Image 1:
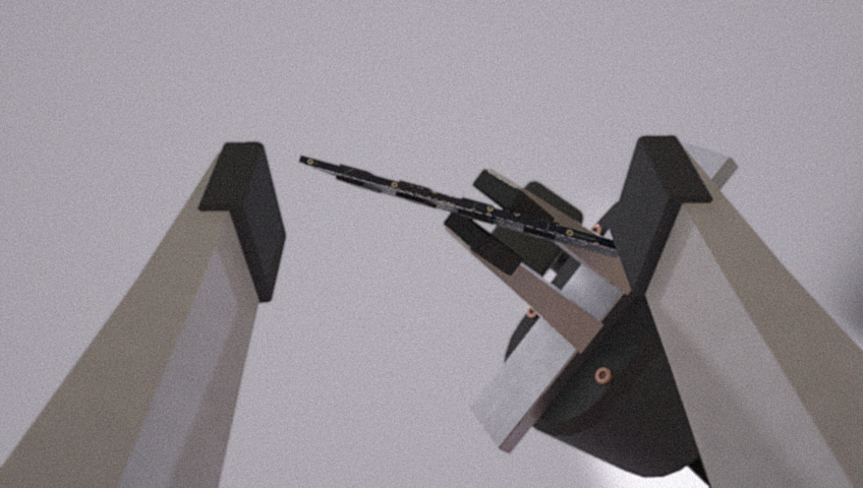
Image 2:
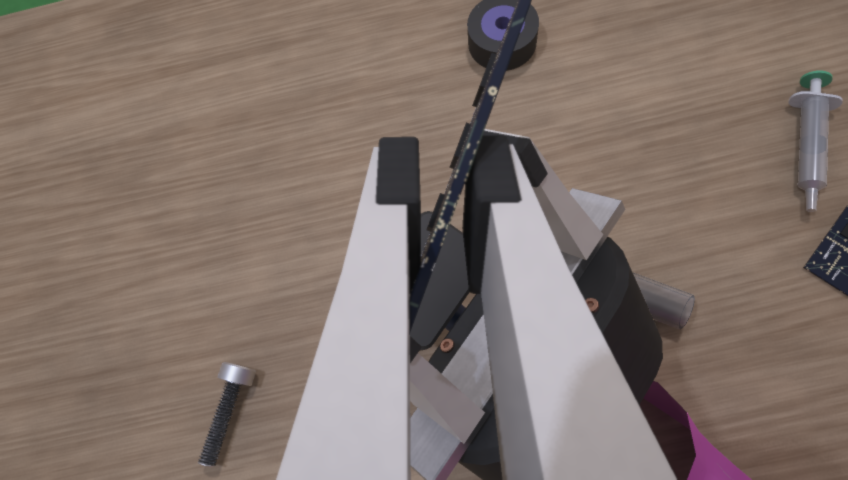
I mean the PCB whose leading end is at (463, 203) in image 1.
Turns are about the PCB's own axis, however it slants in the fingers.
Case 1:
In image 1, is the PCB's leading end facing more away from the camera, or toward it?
toward

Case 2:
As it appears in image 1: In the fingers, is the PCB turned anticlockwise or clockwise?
anticlockwise

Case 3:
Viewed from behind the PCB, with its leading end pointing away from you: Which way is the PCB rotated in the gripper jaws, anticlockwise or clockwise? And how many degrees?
clockwise, 21 degrees
